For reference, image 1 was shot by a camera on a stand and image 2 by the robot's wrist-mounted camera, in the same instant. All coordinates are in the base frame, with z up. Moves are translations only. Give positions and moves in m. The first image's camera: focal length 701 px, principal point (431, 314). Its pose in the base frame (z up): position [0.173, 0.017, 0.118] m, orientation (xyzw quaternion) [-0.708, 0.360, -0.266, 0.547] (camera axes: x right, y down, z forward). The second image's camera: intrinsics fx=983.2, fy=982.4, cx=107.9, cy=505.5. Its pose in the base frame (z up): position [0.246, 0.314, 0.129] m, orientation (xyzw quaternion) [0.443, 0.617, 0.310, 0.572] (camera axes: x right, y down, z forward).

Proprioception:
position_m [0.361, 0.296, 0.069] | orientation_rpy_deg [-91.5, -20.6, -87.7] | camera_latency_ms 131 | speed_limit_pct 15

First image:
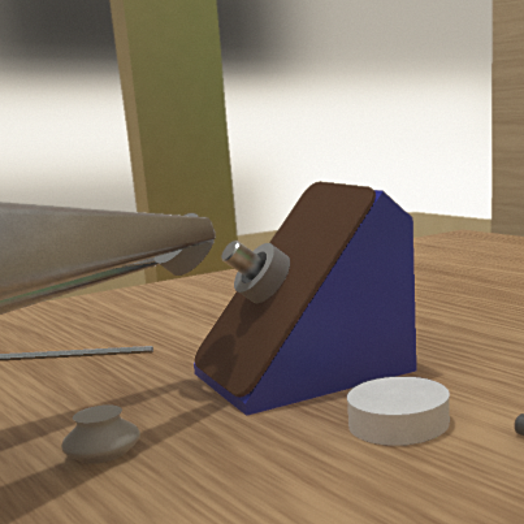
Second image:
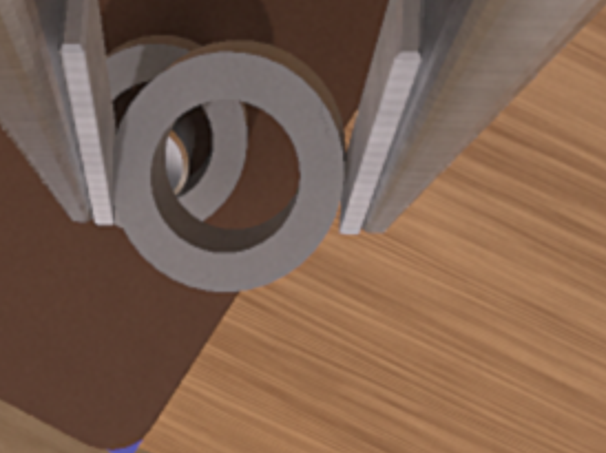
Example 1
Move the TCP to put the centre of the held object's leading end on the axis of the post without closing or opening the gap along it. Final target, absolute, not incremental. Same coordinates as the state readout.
[0.364, 0.286, 0.076]
